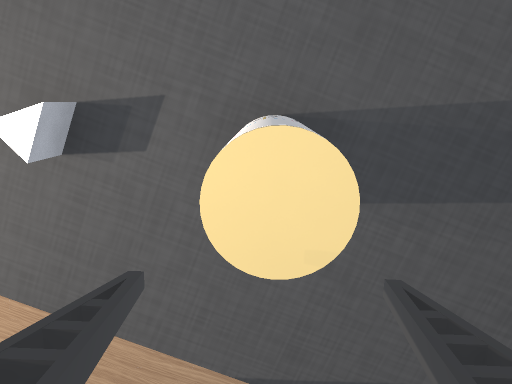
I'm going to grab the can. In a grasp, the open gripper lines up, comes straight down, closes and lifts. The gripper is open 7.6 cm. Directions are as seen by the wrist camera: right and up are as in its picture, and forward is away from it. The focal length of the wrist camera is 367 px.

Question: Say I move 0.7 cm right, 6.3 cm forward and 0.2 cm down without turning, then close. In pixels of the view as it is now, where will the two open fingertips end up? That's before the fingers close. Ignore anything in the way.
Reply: [197, 253] and [352, 258]

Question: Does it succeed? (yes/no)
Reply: no
